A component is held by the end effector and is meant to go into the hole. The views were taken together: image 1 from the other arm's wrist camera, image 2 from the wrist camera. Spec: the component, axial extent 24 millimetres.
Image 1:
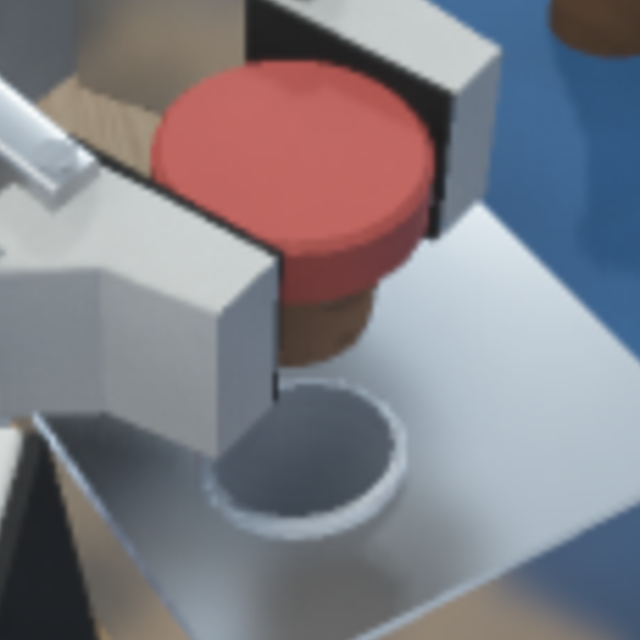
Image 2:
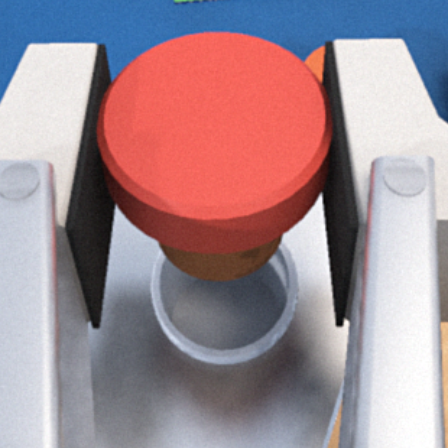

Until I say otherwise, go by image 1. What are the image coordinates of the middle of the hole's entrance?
(302, 448)

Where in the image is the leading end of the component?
(287, 304)

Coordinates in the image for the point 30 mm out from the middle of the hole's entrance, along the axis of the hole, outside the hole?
(282, 259)

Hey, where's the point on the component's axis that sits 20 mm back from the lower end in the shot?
(292, 176)

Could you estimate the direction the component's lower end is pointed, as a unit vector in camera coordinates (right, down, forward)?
[-0.13, 0.72, 0.68]

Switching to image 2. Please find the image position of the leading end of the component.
(219, 219)

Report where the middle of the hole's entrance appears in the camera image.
(224, 280)

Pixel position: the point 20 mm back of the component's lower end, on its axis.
(215, 131)

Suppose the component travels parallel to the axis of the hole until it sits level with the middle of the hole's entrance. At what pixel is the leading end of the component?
(224, 280)

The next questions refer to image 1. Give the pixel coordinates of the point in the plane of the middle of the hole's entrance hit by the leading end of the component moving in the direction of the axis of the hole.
(302, 448)

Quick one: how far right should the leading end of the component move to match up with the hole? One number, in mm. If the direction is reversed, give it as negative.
0.0

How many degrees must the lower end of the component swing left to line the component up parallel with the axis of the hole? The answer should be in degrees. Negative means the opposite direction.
-5.6

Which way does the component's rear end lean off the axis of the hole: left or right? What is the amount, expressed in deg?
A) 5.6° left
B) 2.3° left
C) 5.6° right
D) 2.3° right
C

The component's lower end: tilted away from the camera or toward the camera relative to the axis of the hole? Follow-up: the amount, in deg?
away, 5.3°

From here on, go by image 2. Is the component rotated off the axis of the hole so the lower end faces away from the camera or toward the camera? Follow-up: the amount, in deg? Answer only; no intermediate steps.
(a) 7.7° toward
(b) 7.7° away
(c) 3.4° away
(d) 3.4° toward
a

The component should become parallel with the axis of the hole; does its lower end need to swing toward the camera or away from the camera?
away
